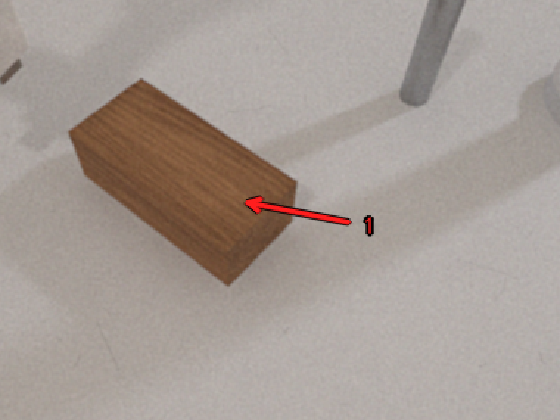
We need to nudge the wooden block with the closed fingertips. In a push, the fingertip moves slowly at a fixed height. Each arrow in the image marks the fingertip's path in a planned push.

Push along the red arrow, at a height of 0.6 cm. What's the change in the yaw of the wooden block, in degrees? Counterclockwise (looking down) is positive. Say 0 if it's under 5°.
-16
